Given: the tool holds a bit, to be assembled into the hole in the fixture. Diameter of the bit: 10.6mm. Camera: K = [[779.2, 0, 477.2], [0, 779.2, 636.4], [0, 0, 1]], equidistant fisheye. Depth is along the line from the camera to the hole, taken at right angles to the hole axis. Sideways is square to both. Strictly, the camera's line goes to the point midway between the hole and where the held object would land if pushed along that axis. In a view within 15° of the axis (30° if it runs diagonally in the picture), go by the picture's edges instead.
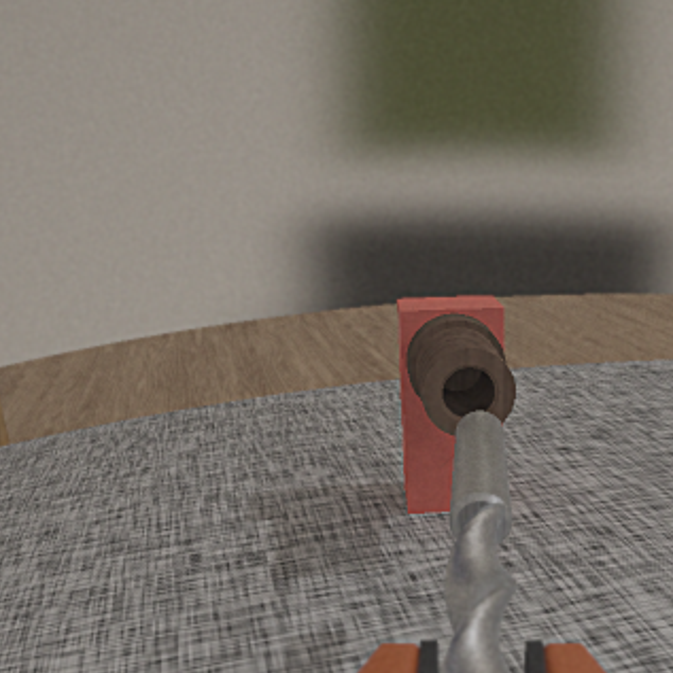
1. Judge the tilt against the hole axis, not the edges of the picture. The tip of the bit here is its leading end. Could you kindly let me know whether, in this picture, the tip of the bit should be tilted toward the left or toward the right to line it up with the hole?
The tip should be tilted toward the left.
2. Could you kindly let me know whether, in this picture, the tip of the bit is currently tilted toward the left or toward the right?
The tip is tilted toward the right.
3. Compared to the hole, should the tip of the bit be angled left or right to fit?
Left.
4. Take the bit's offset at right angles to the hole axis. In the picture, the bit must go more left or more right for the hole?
More right
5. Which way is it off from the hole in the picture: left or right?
Left
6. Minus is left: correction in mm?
1.4 mm
